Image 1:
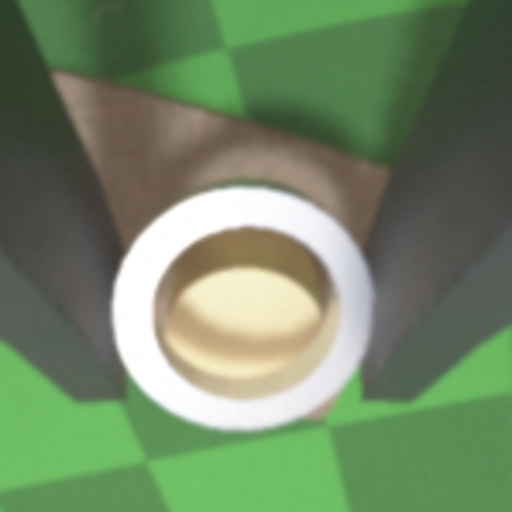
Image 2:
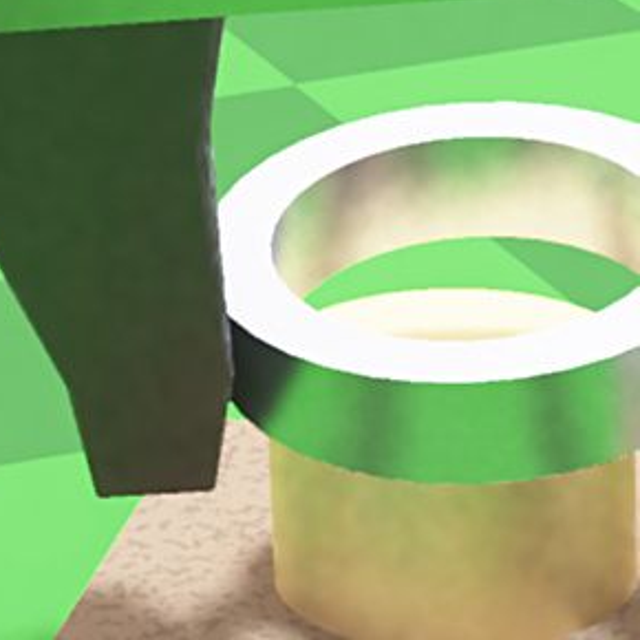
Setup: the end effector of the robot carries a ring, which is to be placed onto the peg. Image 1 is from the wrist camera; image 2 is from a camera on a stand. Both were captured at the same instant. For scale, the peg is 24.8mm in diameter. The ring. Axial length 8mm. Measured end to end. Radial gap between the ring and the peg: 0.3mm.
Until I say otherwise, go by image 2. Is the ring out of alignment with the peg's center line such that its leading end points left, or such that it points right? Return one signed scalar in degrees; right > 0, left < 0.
2

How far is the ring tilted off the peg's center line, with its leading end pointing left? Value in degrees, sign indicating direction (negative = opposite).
-2

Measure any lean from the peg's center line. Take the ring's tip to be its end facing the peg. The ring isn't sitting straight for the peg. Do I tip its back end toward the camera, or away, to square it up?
Away

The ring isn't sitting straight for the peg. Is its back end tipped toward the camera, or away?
Toward

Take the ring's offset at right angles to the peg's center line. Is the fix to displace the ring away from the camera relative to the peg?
Yes
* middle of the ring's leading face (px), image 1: (242, 295)
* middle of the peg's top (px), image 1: (245, 339)
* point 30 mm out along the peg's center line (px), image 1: (245, 475)
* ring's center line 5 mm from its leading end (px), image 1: (244, 308)
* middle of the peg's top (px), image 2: (447, 355)
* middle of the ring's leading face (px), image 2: (475, 337)
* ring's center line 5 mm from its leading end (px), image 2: (471, 272)
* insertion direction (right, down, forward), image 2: [0.09, 0.95, 0.31]
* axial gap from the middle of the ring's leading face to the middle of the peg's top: 5.8 mm
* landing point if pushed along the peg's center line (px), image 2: (478, 419)
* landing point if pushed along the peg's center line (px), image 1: (242, 275)
